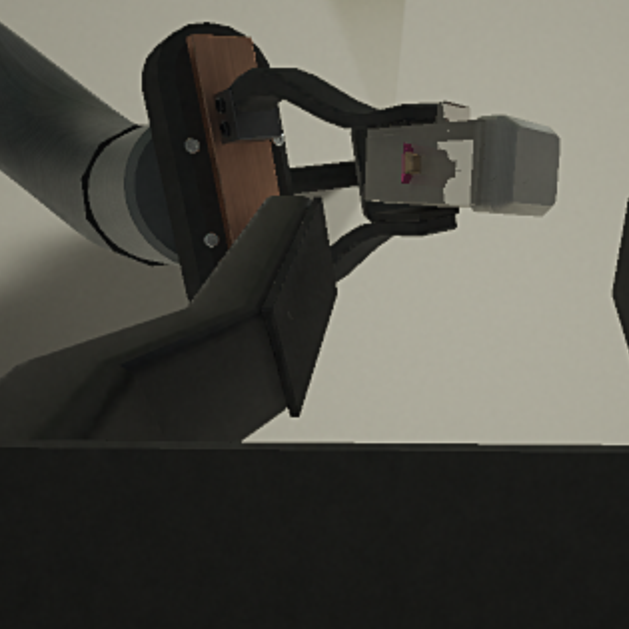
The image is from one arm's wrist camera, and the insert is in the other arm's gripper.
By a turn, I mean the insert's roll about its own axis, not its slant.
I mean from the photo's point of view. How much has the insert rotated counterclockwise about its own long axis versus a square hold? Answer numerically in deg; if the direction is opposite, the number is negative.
-11

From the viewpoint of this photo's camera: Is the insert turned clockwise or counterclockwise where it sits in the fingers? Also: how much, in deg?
clockwise, 11 degrees
